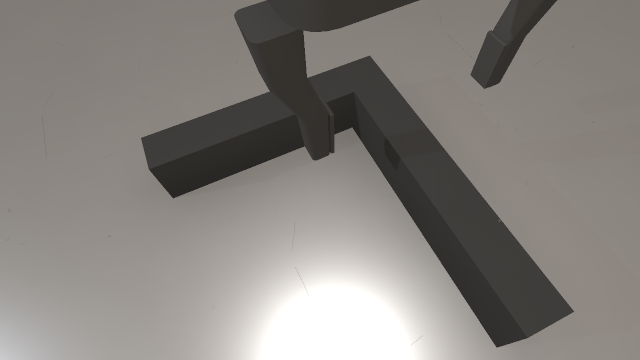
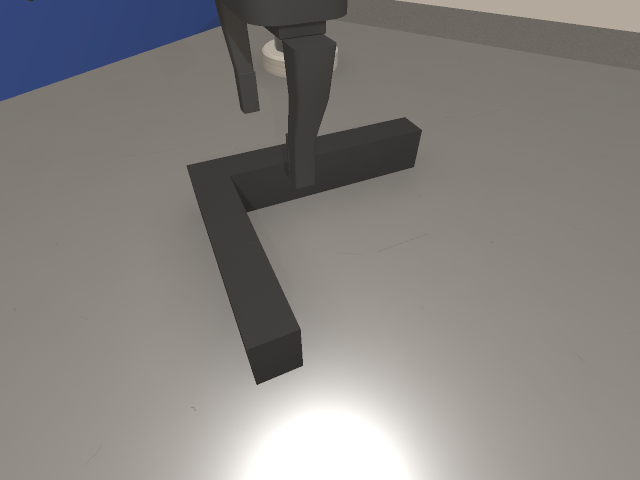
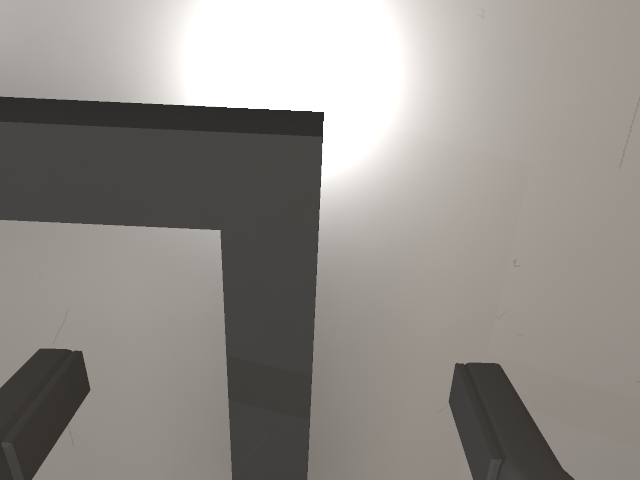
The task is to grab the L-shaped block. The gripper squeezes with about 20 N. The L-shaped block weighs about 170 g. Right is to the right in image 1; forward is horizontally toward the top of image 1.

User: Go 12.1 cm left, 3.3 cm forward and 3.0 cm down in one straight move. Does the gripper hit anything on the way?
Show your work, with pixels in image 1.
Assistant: Path of the gripper's tip: [406, 111] to [196, 109]
Height above the table: 4.1 cm to 1.1 cm
After 4.5 cm, a finger hits the L-shaped block at [244, 133].
Answer: Yes.
